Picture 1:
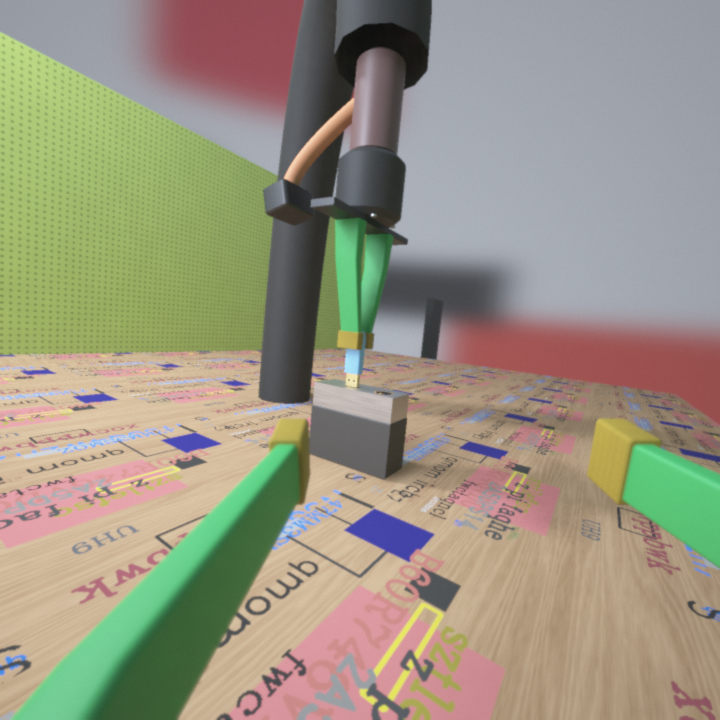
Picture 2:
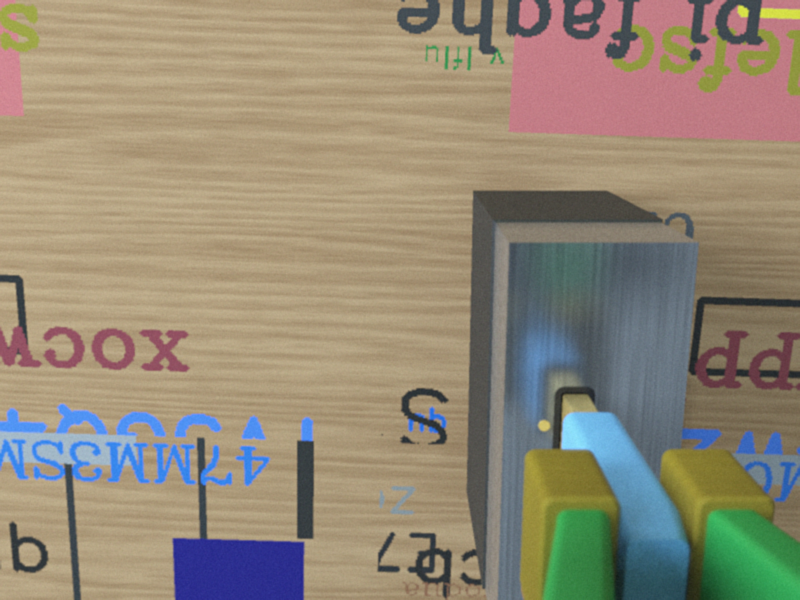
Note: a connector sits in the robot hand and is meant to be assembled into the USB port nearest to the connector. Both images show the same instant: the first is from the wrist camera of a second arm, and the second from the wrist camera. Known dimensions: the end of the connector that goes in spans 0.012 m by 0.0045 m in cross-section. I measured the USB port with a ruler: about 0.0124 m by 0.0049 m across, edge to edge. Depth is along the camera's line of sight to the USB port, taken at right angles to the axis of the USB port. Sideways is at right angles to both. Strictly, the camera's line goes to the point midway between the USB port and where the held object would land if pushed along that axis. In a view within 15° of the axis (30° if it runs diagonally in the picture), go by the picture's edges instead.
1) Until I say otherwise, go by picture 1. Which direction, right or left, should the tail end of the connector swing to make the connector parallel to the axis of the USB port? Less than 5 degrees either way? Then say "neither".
neither

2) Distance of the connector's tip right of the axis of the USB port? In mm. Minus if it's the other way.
0.0

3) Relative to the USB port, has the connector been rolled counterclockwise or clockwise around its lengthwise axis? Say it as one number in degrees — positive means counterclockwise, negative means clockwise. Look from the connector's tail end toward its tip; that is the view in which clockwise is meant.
0

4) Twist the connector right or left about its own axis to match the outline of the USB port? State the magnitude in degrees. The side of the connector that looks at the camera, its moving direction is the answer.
0 degrees

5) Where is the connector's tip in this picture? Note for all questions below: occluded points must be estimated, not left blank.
(352, 386)

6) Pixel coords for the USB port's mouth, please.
(352, 386)

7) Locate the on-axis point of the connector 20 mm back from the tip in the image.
(354, 364)

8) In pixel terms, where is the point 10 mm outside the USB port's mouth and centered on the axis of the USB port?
(353, 375)

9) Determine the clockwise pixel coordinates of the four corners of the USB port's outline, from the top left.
(345, 385), (348, 385), (359, 387), (356, 388)

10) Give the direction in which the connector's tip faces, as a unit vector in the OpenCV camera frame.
[-0.09, 0.99, 0.09]

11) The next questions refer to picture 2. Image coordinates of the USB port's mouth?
(573, 425)

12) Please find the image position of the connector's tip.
(573, 425)

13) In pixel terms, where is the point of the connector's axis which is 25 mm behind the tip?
(606, 490)

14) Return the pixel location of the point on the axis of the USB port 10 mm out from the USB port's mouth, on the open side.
(585, 448)

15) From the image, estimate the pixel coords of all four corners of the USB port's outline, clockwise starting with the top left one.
(561, 392), (588, 392), (585, 457), (558, 457)

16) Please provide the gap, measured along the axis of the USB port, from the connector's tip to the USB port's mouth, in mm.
0.2

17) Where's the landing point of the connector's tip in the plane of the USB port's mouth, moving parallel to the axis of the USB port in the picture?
(573, 425)

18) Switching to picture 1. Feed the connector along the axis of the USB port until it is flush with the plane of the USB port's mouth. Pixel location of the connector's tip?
(352, 386)
